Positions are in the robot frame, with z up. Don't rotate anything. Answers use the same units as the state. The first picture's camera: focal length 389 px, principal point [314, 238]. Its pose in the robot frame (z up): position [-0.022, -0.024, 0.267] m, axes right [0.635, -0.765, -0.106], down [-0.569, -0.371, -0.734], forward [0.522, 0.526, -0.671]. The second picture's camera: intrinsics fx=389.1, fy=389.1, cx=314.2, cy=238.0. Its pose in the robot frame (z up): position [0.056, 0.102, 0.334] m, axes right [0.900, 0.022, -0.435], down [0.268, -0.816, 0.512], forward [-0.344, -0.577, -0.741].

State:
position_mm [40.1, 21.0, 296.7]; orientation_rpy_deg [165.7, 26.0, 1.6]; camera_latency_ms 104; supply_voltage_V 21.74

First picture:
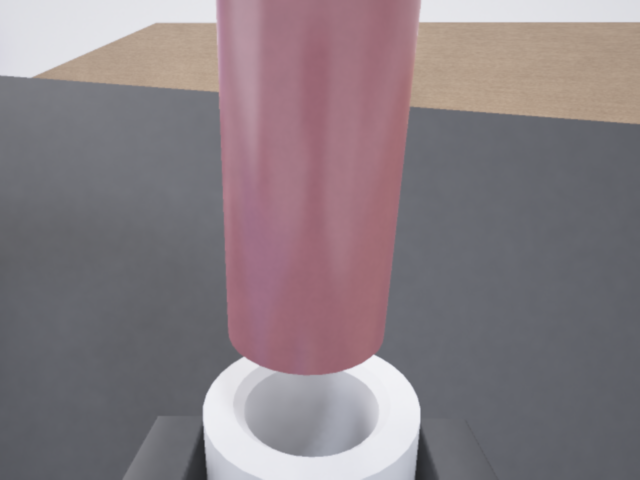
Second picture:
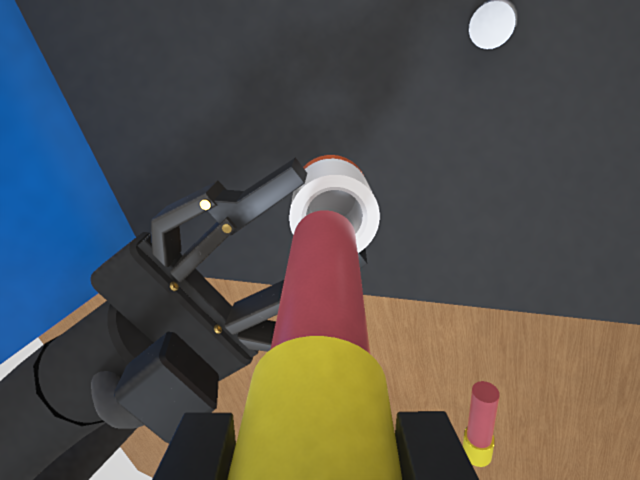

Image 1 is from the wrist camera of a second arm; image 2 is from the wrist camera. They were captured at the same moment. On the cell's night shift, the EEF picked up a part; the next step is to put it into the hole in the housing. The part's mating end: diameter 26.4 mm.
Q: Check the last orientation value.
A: [165.7, 26.0, 1.6]
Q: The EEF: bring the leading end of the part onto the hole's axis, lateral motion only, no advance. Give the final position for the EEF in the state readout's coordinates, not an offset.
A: [44.4, 23.5, 294.0]
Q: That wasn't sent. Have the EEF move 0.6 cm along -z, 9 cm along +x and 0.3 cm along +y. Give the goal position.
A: [130.1, 24.0, 290.7]
